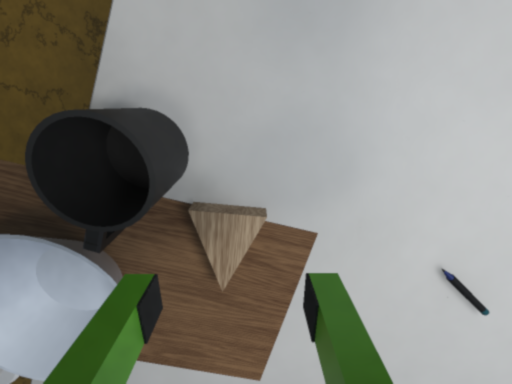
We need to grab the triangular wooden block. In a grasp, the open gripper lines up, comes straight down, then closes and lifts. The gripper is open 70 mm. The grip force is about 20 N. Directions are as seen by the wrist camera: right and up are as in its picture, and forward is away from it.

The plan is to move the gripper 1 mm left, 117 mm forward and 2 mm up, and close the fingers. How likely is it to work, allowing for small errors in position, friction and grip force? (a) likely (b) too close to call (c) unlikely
c

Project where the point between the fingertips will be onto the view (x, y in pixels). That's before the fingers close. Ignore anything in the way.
[243, 239]
